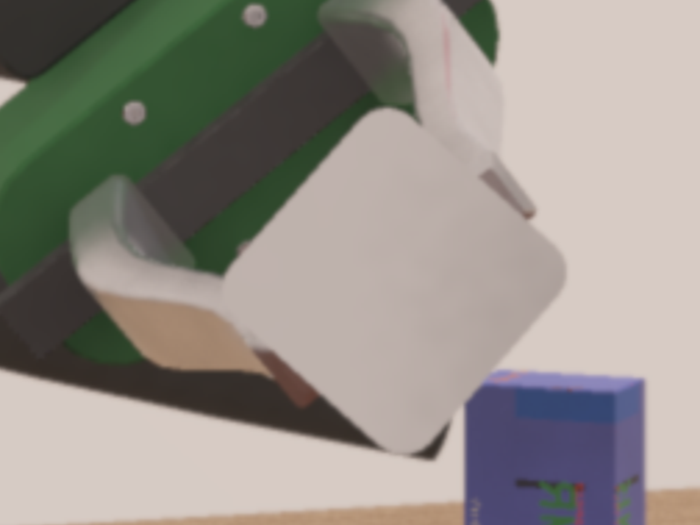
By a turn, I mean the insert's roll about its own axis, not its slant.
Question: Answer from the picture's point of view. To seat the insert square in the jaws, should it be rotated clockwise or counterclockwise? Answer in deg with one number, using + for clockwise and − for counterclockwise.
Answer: +9

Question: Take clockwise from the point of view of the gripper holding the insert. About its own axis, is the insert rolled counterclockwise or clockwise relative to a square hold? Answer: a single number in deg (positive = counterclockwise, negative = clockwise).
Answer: -9

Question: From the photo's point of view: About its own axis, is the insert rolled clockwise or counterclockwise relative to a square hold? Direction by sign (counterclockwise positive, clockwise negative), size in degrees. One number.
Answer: +9

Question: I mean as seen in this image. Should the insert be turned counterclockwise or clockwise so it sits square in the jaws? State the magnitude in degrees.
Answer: clockwise, 9 deg

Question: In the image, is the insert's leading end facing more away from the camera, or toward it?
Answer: toward
